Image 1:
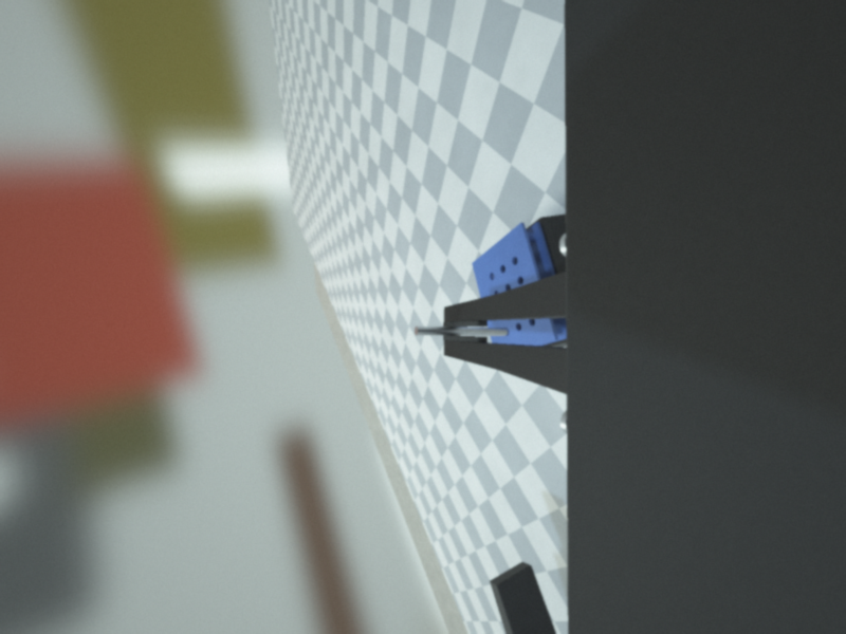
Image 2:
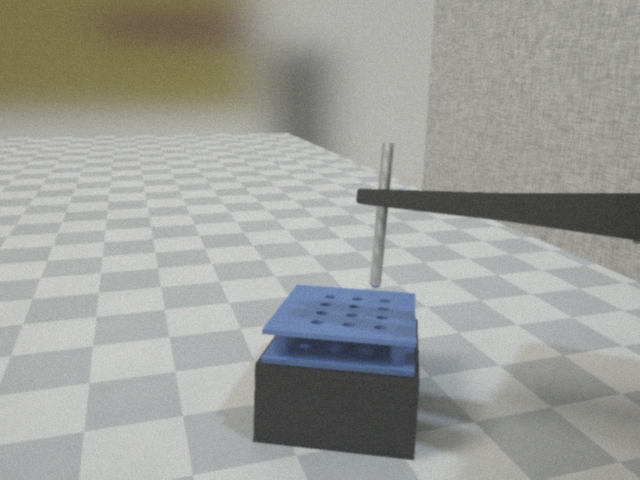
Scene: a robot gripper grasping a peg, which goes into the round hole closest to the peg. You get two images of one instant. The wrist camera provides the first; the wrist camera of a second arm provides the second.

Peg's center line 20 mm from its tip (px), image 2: [380, 227]
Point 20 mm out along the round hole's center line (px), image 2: [384, 269]
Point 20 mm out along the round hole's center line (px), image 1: [498, 326]
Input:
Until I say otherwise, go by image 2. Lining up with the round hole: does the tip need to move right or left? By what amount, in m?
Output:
0.003 m right
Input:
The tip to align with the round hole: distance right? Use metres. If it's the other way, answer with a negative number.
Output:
0.003
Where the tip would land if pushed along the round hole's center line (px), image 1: [530, 328]
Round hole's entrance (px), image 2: [380, 327]
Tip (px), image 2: [374, 287]
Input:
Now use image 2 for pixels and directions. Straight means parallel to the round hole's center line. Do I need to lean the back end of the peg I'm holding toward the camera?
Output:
Yes.
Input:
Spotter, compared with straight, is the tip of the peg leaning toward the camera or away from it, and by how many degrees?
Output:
Toward the camera, 8°
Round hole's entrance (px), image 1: [531, 321]
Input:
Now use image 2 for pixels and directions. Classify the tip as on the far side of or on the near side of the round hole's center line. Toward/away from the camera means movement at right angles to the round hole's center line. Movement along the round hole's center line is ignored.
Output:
Near side
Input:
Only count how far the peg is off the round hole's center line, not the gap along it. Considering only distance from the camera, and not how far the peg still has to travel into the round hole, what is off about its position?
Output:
It is too close to the camera
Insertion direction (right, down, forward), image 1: [0.91, -0.12, 0.40]
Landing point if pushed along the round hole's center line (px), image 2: [372, 329]
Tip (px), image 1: [507, 331]
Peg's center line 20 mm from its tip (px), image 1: [471, 331]
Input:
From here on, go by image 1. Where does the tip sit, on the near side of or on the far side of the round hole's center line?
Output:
Far side
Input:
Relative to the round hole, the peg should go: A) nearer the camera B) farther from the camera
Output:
A
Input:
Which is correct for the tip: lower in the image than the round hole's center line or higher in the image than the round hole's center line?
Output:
Lower
